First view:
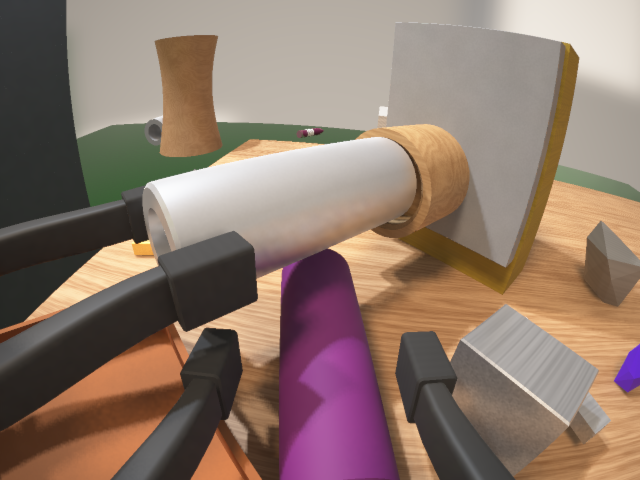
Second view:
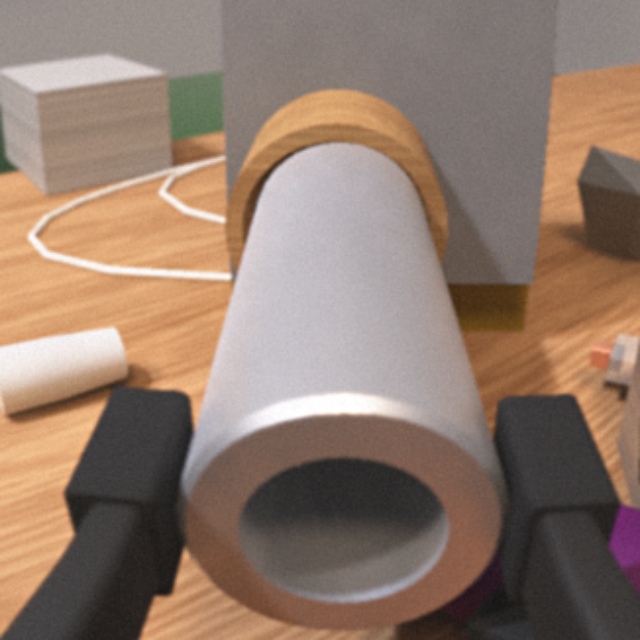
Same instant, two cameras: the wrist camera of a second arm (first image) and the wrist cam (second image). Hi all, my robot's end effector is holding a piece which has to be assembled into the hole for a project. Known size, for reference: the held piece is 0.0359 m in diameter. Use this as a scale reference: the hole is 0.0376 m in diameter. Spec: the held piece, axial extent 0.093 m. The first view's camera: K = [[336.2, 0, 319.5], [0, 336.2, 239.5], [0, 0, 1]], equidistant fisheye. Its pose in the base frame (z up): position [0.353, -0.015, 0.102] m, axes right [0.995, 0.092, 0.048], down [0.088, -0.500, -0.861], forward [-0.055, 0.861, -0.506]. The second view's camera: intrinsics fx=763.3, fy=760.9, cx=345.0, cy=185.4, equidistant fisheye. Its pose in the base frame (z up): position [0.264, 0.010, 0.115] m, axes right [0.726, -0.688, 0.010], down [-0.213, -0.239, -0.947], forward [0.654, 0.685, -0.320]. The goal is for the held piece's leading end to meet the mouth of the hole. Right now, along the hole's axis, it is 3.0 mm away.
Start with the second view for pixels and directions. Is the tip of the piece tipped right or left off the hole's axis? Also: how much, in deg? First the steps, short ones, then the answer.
Tip at [339, 223]
50 mm back along its center line: [340, 339]
If it were straight, that would be at [334, 341]
The difference has a component of 6.4 px right
At about 6.49 px/mm, that's 6.4 / 6.49 = 1.0 mm
Its tail end leans asin(1.0 / 50) = 1° that way, so its tip points left
=> 1° left
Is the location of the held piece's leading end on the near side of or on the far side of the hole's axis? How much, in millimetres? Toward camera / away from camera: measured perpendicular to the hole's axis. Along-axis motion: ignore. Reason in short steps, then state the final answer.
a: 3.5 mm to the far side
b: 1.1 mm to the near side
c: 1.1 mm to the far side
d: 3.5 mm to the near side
The second view: tip at [339, 223], hole at [336, 232]
The first view: tip at [381, 178], hole at [383, 184]
Let g be the gap along the axis, d the offset away from the second view's camera, and s the offset to the right in the second view
s ≈ 0.6 mm
In the second view it looks -2.1 mm out along the axis: 0.38 g + 0.93 d = -2.1
In the first view it looks 0.2 mm out along the axis: 0.66 g + 0.41 d - 0.63 s = 0.2
Solving: g = 3.1 mm, d = -3.5 mm
=> d
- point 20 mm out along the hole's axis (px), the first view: [351, 193]
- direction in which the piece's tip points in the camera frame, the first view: [0.74, -0.30, 0.60]
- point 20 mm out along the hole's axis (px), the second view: [334, 271]
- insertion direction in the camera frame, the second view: [0.01, -0.32, 0.95]
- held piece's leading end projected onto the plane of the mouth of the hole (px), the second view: [339, 218]
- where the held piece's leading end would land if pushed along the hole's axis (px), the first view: [385, 177]
